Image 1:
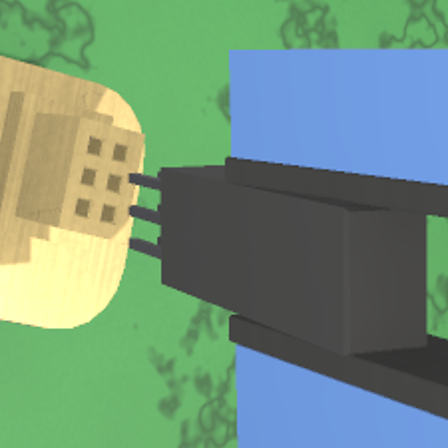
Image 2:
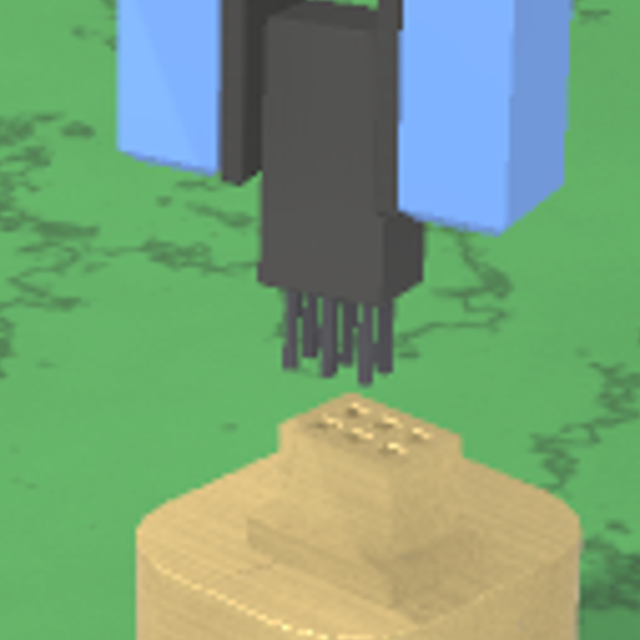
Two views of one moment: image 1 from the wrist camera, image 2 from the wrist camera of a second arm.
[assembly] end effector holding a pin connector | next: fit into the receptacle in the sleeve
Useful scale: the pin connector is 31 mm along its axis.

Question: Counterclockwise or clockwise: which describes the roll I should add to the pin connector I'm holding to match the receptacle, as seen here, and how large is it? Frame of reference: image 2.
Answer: Clockwise, 15°.
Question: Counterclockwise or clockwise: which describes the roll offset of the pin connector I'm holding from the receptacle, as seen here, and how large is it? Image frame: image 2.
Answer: Counterclockwise, 15°.
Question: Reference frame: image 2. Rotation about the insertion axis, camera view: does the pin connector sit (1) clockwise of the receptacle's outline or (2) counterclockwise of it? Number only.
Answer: 2
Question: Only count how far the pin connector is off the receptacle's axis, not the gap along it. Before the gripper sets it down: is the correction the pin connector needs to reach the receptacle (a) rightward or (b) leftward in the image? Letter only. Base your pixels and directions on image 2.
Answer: a
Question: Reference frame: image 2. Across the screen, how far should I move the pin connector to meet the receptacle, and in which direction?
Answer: 2.9 mm to the right
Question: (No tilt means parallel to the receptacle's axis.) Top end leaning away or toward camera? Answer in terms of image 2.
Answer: away
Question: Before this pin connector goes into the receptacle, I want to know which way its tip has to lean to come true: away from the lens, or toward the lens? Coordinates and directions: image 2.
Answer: Away from the lens
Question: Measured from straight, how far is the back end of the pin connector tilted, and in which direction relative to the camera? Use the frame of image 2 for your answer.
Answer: 5°, away from the camera
